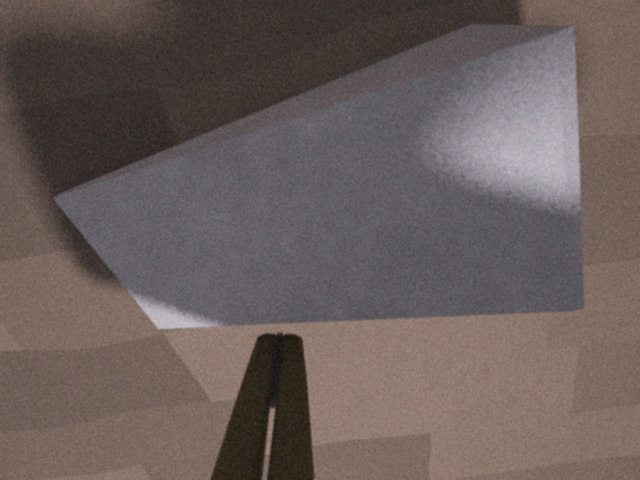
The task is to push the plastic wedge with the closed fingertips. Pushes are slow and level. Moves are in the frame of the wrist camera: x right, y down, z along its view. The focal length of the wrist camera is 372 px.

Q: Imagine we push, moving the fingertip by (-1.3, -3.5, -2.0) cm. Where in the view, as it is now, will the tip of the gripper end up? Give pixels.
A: (216, 213)

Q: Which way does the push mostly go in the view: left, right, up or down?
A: up

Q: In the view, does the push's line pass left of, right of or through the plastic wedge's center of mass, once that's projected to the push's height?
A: Left of it

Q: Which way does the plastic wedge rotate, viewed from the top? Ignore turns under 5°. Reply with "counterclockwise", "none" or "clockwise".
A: clockwise
